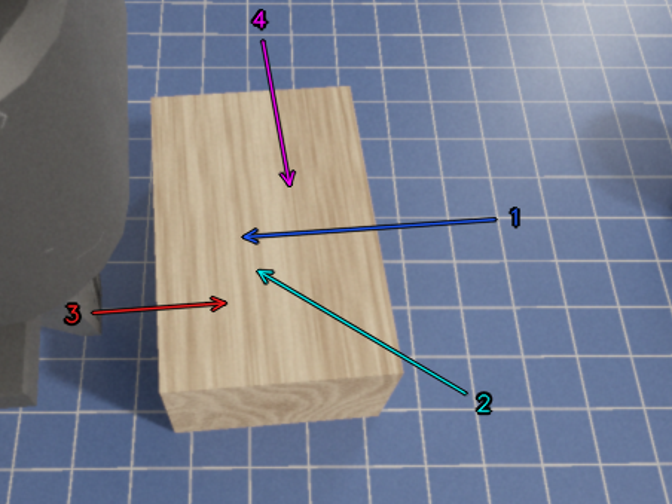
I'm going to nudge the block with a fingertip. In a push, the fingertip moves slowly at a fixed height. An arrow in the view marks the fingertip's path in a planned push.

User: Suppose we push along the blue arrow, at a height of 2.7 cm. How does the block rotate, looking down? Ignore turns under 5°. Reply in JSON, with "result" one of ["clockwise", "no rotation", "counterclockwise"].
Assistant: {"result": "no rotation"}
